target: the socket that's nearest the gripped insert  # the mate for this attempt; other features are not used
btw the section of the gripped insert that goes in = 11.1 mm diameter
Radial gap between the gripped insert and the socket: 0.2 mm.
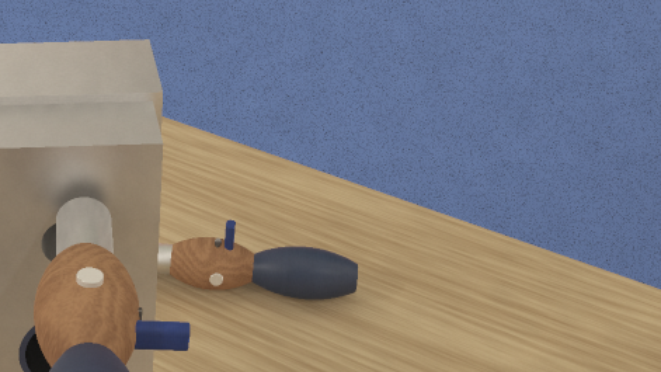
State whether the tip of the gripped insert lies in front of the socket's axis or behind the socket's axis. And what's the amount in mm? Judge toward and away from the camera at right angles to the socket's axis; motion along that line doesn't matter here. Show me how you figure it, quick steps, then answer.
Leading end at (83, 219), socket at (69, 243)
Gap along the axis ≈ 3.0 mm
Pushed straight in, it lands at (82, 211)
Its miss has a component of 30.6 px toward the viewer
Scale that way ≈ 4.1 px/mm
Offset = 30.6 / 4.1 = 7.5 mm
Final answer: In front, 7.5 mm
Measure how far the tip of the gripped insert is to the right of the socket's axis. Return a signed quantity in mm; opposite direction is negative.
3.5
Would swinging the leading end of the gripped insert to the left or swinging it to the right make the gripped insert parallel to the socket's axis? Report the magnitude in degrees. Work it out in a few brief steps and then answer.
Leading end at (83, 219)
30 mm back along its center line: (86, 309)
If it were straight, that would be at (94, 309)
The difference has a component of 7.9 px to the left
At about 5.56 px/mm, that's 7.9 / 5.56 = 1.4 mm
Its tail end leans asin(1.4 / 30) = 3° that way, so its leading end points to the right
Final answer: Left, 3°
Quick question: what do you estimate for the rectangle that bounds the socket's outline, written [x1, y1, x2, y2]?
[41, 220, 96, 266]
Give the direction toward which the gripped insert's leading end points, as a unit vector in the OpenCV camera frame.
[0.02, -0.53, 0.85]
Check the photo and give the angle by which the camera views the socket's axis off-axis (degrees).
34°
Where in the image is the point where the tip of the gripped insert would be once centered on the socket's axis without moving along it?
(69, 251)
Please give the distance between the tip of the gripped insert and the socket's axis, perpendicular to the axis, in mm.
8.2 mm
